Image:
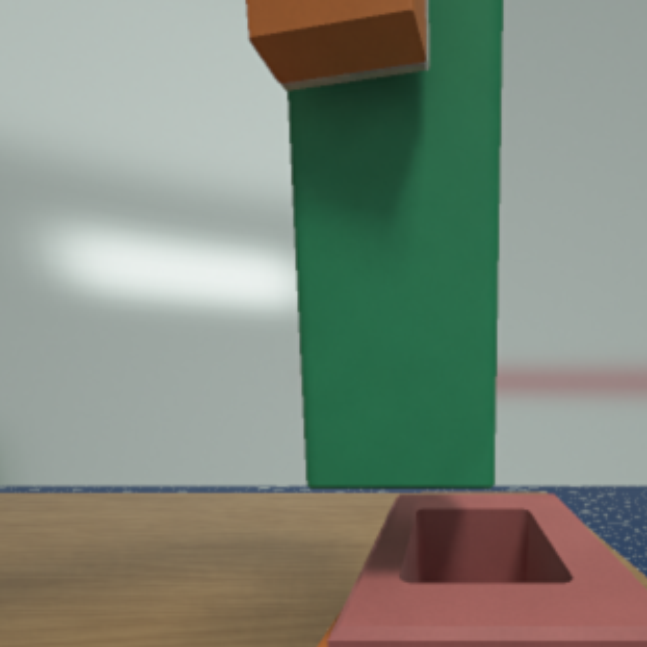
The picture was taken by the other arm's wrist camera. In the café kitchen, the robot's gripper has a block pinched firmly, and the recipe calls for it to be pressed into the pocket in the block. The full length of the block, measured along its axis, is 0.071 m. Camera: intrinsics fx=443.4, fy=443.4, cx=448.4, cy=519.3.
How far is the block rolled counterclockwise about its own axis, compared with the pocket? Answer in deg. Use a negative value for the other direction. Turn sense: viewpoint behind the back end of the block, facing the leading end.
1

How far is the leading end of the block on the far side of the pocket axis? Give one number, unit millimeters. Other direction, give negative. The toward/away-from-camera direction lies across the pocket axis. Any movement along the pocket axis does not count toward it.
-4.1

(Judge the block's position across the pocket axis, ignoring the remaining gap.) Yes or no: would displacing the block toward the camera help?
No

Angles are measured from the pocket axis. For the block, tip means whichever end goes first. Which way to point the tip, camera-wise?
Away from the camera.

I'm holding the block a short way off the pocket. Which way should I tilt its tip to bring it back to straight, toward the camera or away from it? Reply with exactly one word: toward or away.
away

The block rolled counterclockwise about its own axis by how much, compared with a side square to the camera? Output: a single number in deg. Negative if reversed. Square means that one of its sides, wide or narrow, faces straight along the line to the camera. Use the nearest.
-4

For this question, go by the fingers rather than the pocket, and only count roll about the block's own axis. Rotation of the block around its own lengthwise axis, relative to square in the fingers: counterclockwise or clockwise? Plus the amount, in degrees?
11° counterclockwise
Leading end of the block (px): (410, 478)
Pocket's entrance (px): (478, 537)
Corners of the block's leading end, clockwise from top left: (306, 489), (361, 472), (472, 472), (492, 489)
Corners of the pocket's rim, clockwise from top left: (417, 508), (528, 508), (577, 583), (397, 583)
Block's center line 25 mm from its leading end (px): (409, 358)
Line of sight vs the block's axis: 86°
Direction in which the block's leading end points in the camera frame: [0.00, 0.99, 0.16]
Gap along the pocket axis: 14.7 mm
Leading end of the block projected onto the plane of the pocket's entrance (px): (412, 543)
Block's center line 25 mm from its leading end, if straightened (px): (407, 355)
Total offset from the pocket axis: 15.7 mm
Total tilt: 8°
